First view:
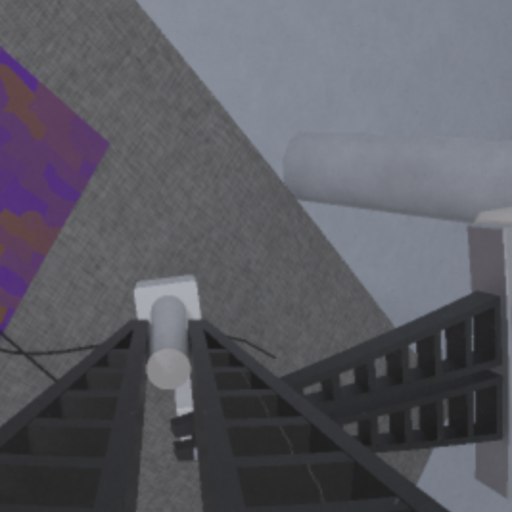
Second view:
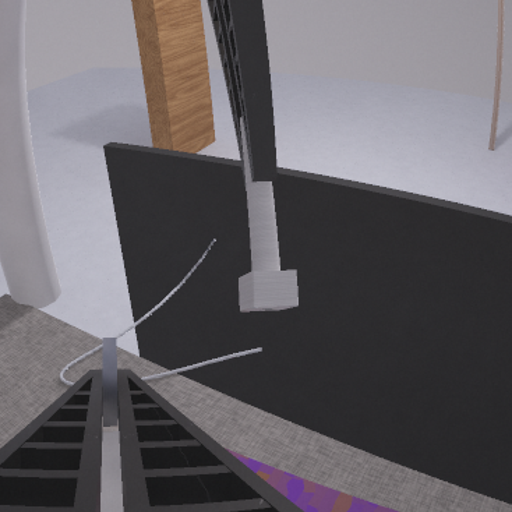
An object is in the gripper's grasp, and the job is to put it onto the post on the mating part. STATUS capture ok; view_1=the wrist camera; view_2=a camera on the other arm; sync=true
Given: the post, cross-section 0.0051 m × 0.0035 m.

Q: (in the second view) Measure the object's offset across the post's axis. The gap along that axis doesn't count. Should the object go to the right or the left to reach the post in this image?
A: The left

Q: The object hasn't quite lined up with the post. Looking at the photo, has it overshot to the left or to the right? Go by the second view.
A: It has overshot to the right.

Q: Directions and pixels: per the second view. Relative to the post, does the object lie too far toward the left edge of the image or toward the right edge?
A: It lies too far toward the right edge.

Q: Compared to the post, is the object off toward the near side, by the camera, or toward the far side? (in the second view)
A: Toward the far side, 11 mm.

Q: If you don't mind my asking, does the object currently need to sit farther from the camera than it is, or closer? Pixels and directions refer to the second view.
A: closer

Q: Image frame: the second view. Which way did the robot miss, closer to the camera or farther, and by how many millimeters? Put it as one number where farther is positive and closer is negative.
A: +11 mm
